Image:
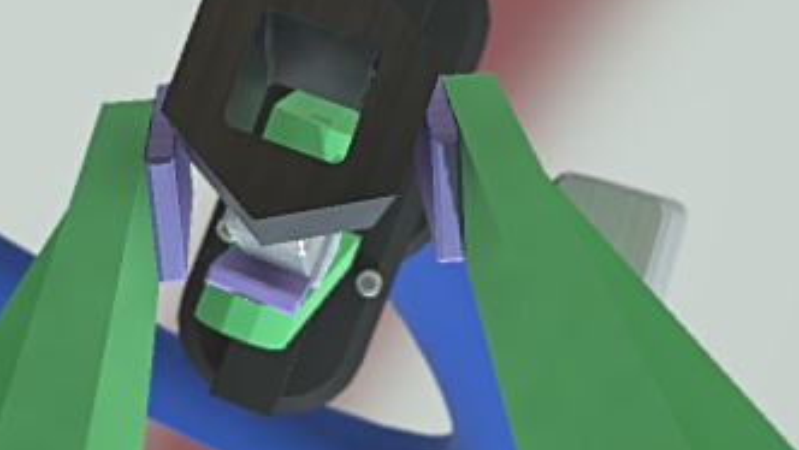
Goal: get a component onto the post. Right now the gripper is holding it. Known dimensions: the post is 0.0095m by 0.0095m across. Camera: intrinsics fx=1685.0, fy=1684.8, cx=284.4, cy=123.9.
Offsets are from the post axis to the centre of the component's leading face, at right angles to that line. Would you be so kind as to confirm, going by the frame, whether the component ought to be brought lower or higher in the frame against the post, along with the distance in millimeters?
Lower, 5.2 mm
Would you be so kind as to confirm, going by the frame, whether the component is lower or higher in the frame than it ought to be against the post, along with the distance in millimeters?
Higher, 5.2 mm
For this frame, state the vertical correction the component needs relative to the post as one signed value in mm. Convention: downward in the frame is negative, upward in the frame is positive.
-5.2 mm
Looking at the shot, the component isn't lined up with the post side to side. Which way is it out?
Right
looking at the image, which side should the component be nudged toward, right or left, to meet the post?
left
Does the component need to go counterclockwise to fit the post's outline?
No
